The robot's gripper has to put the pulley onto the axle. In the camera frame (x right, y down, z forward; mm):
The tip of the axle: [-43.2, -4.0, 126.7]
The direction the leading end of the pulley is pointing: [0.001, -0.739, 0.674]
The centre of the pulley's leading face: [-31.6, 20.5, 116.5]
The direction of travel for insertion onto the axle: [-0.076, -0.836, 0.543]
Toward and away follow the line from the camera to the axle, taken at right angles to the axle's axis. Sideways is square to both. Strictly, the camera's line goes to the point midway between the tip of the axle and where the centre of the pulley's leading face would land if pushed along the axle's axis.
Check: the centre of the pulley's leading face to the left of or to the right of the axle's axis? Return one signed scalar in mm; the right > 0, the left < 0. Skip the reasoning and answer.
10.6
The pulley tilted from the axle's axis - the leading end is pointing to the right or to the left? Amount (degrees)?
7° right
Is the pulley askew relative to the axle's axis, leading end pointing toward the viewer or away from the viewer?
Away
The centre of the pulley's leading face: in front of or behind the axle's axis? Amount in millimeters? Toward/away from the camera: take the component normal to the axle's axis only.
1.7 mm behind
